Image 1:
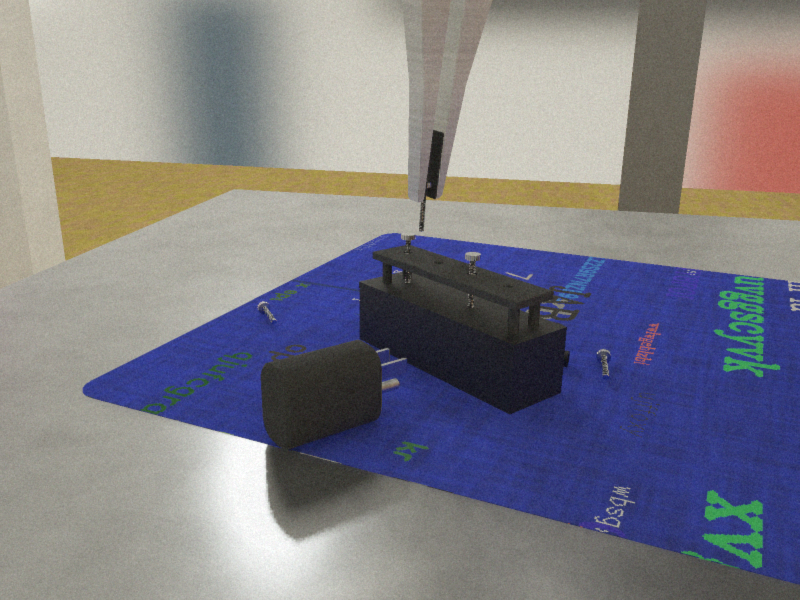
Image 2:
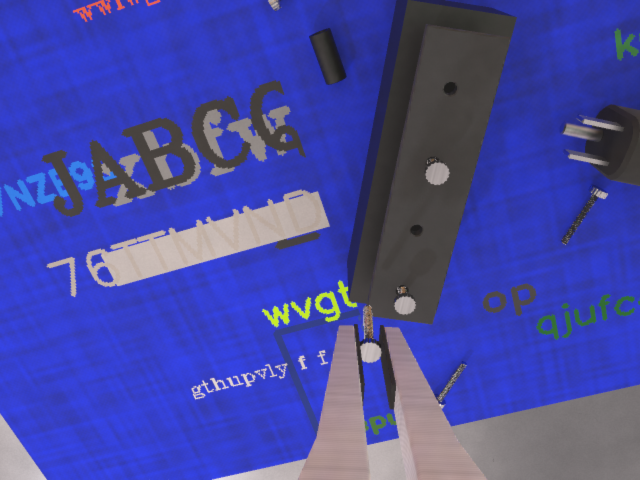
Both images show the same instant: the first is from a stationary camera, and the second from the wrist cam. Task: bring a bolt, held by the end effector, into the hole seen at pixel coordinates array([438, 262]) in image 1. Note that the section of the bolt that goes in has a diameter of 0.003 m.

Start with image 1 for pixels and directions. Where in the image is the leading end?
(421, 231)

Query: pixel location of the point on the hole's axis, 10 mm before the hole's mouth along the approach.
(439, 242)

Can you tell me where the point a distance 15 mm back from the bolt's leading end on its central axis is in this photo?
(423, 202)

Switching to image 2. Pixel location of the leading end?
(367, 308)

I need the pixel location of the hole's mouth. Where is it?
(416, 230)

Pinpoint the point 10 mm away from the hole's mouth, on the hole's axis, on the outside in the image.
(420, 243)

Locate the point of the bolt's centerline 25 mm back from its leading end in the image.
(369, 350)

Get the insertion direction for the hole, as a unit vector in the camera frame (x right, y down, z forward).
[0.02, -0.44, 0.90]

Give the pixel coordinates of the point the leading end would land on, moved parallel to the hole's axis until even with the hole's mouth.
(366, 295)

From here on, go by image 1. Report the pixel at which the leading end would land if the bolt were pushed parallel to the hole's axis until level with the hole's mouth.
(420, 247)

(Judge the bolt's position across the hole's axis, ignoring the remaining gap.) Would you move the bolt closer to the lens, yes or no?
Yes

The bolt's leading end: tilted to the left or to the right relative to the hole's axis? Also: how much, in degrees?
Left, 3°

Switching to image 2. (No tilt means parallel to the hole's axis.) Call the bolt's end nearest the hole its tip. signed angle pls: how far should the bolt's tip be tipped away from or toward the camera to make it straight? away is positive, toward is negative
-3°
